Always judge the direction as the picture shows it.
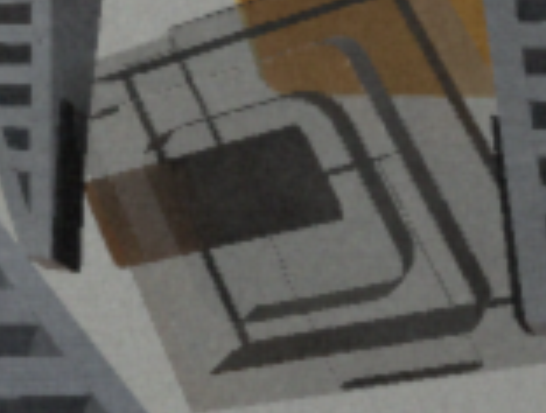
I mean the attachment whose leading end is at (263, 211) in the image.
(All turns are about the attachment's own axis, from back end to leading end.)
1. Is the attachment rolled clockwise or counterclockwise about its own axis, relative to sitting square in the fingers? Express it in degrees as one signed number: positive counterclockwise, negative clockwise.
18.8

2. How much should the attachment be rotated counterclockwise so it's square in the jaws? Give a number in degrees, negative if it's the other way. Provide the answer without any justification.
-18.8
